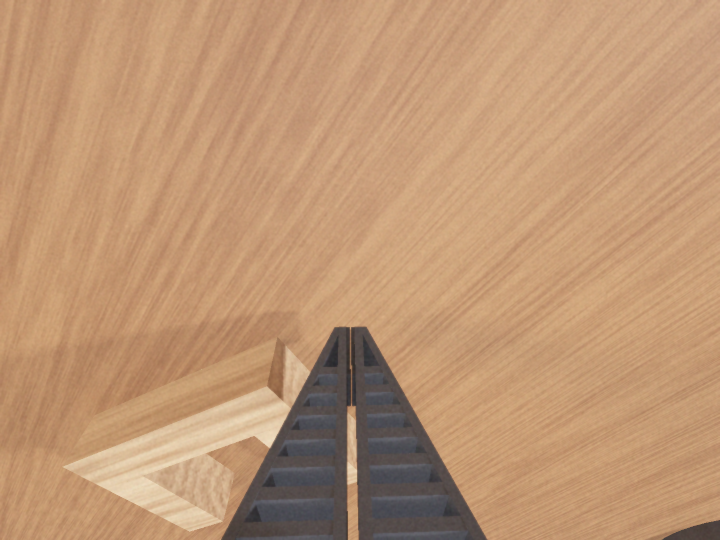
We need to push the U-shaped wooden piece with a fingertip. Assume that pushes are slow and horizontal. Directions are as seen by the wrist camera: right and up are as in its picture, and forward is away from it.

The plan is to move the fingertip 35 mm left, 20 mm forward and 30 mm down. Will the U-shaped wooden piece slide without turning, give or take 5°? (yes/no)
yes

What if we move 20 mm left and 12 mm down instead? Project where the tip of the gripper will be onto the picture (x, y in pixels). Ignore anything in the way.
(296, 374)

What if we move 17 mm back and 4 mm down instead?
(349, 364)
